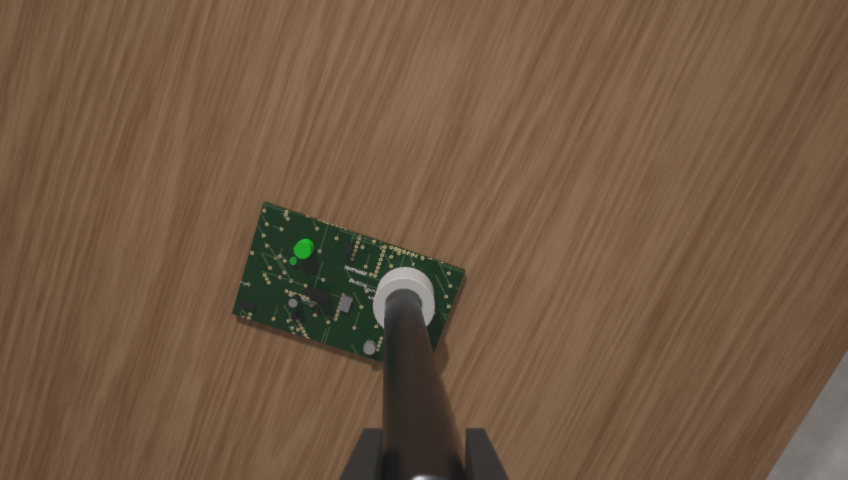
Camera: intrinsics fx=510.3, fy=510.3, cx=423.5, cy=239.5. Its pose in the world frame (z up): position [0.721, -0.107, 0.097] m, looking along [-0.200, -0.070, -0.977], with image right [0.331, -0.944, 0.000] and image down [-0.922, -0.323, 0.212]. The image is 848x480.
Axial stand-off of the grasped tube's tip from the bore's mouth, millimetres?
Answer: 7.9 mm
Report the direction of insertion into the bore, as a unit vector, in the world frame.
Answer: [0.00, 0.00, -1.00]
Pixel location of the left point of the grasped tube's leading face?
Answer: (384, 312)
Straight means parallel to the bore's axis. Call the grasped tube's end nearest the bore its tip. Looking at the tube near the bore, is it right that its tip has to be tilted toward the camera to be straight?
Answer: Yes
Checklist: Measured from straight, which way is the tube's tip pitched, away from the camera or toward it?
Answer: The tip is pitched 6° away from the camera.
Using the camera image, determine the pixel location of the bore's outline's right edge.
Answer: (422, 309)
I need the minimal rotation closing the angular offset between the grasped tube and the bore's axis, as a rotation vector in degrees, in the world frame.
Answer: [-2, -7, 0]
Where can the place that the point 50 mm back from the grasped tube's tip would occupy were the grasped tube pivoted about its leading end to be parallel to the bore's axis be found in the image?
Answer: (396, 371)
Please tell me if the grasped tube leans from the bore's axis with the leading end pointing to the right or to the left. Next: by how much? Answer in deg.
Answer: left, 3 degrees
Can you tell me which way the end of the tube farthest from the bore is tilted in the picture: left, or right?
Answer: Right
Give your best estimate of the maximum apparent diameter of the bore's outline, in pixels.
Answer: 37 px
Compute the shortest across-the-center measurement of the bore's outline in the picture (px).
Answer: 35 px
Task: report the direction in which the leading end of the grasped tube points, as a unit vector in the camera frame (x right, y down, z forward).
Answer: [-0.07, -0.12, 0.99]
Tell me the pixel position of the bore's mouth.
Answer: (403, 307)
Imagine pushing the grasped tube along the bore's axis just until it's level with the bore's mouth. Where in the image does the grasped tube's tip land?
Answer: (403, 307)
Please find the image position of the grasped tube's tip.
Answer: (403, 313)
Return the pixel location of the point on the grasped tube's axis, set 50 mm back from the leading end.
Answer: (408, 356)
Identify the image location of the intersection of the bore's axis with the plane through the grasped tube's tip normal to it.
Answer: (403, 314)
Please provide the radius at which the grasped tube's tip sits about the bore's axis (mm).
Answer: 0.1 mm
